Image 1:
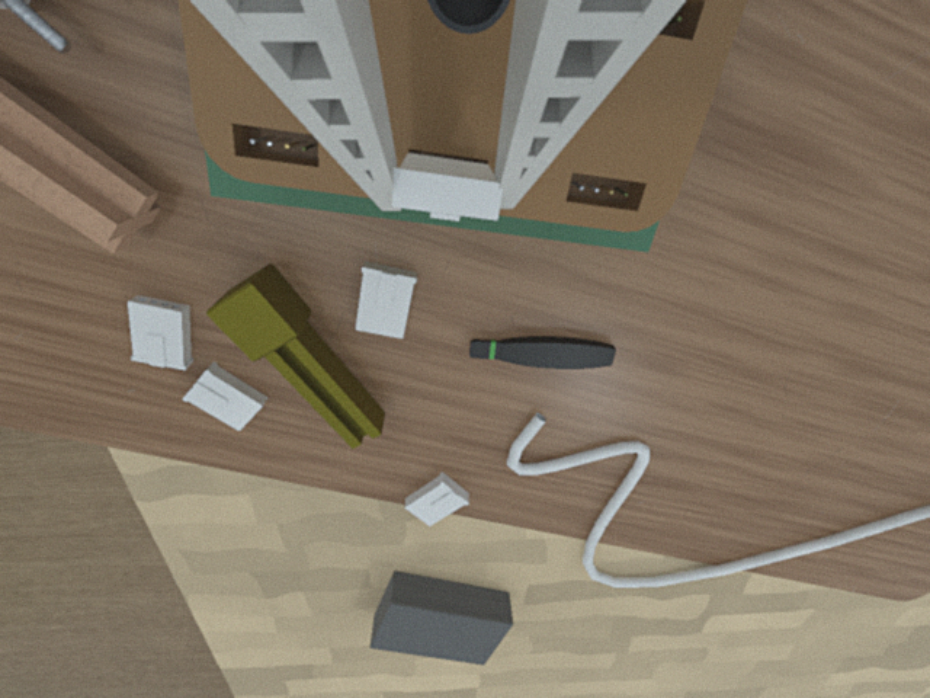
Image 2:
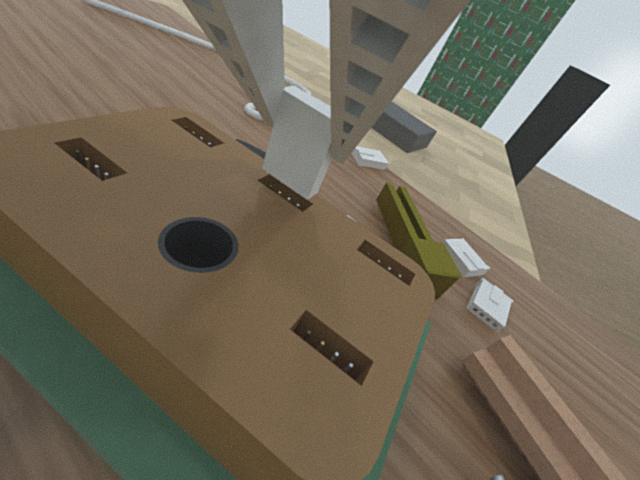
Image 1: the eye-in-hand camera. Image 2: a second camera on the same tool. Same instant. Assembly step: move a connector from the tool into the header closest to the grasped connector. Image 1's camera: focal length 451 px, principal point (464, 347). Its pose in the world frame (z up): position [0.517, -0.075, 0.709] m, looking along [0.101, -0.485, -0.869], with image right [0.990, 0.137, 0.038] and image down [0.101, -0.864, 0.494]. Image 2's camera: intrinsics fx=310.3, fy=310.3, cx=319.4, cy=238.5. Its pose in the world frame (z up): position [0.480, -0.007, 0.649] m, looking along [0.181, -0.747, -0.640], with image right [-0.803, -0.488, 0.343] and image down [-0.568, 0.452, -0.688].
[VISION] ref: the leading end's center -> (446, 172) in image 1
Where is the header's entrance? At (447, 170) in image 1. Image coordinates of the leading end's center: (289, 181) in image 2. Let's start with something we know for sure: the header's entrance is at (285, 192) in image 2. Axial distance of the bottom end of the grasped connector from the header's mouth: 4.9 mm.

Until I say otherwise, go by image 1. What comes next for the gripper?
It's lined up and straight, so slide it straight in.

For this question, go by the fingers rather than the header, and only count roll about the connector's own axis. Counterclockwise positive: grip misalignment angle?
-8°

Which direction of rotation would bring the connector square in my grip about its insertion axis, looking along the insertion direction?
Counterclockwise

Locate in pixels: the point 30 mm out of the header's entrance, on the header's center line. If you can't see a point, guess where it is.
(448, 192)

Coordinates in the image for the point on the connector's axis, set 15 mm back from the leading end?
(447, 183)

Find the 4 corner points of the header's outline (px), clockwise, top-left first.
(408, 148), (488, 160), (484, 190), (406, 179)

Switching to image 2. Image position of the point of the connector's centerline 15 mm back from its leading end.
(302, 143)

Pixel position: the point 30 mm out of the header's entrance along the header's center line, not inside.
(312, 113)

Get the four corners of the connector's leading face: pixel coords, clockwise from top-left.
(261, 169), (273, 164), (317, 193), (307, 200)

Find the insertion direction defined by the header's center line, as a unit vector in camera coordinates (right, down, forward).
[-0.34, 0.69, 0.64]

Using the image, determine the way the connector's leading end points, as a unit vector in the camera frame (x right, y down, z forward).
[-0.34, 0.69, 0.64]

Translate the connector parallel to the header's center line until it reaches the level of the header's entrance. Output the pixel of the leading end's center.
(285, 192)

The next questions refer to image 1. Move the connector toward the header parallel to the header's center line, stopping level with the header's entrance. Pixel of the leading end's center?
(446, 170)
